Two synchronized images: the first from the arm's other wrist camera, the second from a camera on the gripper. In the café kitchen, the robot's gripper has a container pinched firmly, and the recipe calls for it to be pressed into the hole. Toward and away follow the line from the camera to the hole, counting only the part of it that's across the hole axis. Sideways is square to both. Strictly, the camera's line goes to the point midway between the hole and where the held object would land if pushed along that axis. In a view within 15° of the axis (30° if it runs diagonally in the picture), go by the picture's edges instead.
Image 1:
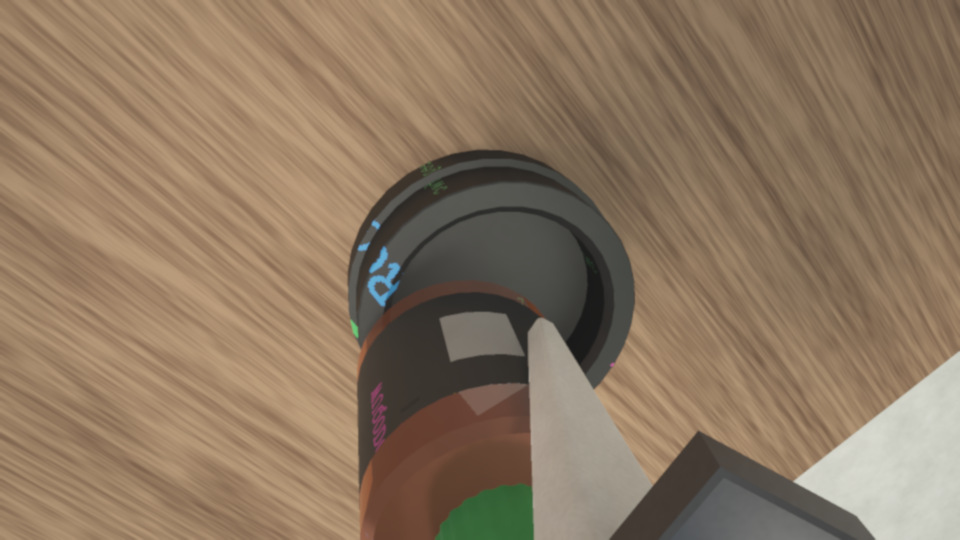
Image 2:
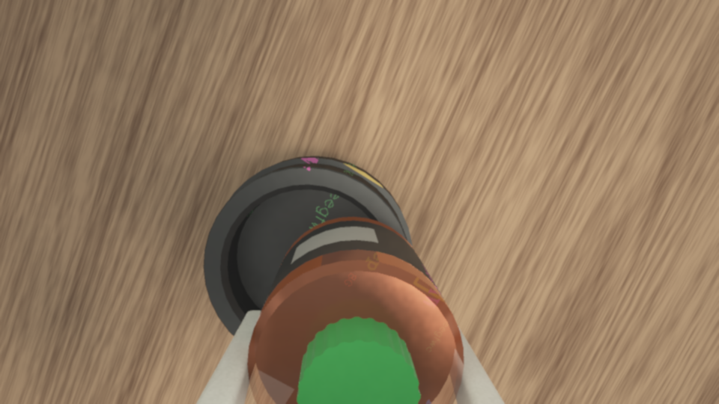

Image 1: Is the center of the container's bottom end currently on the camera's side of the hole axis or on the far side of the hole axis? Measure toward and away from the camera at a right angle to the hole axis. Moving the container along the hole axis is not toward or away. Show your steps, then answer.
Image 1: leading end at [457, 366], hole at [502, 320]
Image 2: leading end at [351, 287], hole at [307, 271]
Let g be the gap along the axis, d the offset away from image 1's camera, and s the offset to the right in image 1
s ≈ -15.2 mm
In image 1 it looks 5.1 mm out along the axis: 0.51 g + 0.86 d + 0.08 s = 5.1
In image 2 it looks 0.0 mm out along the axis: 0.32 g - 0.88 d - 0.35 s = 0.0
Solving: g = 1.4 mm, d = 6.5 mm
So: far side
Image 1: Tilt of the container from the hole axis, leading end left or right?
right
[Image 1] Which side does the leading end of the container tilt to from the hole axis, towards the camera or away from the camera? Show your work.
Leading end at [457, 366]
50 mm back along its center line: [497, 512]
If it were straight, that would be at [504, 502]
The difference has a component of 6.7 px away from the camera
At about 3.98 px/mm, that's 6.7 / 3.98 = 1.7 mm
Its tail end leans asin(1.7 / 50) = 2° that way, so its leading end points towards the camera
So: towards
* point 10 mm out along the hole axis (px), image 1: [512, 339]
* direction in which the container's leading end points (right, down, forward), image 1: [-0.18, -0.42, 0.89]
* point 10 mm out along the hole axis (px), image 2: [303, 280]
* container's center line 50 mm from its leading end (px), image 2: [356, 356]
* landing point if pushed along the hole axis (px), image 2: [351, 286]
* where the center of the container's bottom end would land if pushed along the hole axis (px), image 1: [457, 363]
